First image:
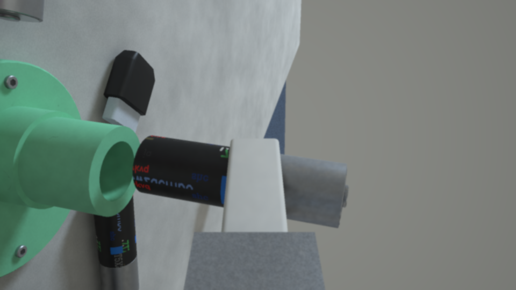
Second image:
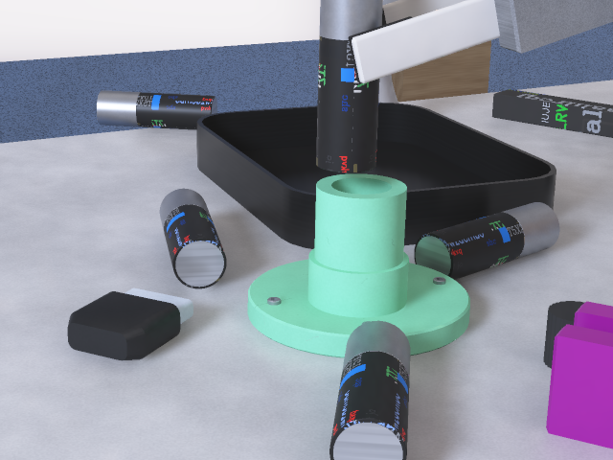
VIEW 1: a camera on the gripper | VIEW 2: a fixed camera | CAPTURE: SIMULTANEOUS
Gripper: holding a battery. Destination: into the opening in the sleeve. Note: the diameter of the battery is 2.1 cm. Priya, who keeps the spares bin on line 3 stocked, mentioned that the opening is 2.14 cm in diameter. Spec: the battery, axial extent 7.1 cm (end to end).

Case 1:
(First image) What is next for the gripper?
Move the battery 4 mm toward the bottom of the picture and 5 mm nearer to the camera. Then guide it straight in.
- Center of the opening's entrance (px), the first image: x=118, y=171
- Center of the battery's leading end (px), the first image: x=147, y=163
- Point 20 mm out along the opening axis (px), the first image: x=170, y=180
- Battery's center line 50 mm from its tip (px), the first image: x=282, y=185
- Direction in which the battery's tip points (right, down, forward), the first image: [-0.97, -0.13, 0.21]
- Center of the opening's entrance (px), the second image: x=361, y=185
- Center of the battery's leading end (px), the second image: x=346, y=165
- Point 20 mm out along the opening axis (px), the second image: x=363, y=130
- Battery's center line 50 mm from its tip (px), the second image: x=350, y=22
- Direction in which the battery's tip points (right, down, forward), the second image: [-0.02, 0.95, 0.32]
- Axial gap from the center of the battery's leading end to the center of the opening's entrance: 8 mm
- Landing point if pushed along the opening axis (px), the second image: x=345, y=187
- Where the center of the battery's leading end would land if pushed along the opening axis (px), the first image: x=127, y=160

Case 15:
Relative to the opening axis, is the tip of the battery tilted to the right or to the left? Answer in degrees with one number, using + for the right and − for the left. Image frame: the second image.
0.0
